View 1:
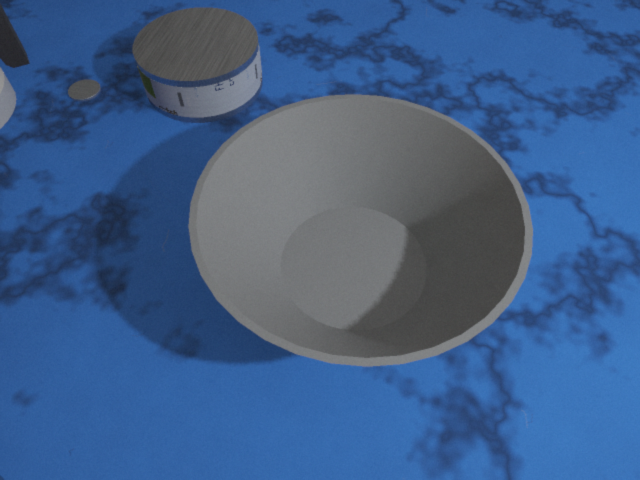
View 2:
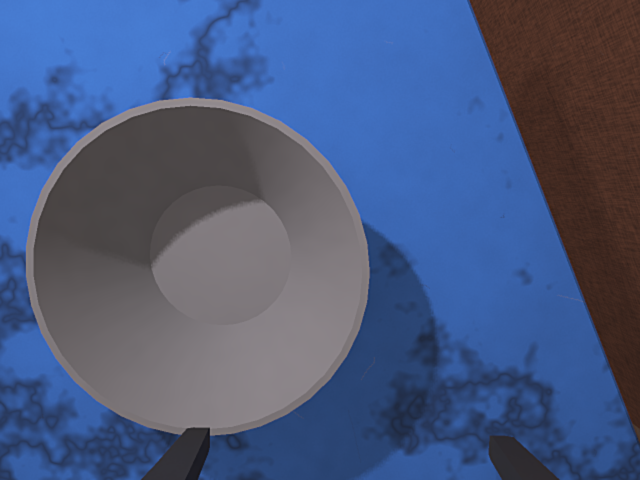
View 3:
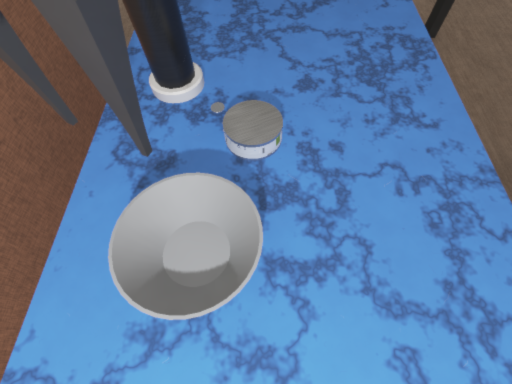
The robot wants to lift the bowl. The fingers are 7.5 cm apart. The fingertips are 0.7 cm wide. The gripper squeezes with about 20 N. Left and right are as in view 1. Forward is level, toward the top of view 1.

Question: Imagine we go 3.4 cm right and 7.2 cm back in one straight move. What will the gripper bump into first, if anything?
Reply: Nothing
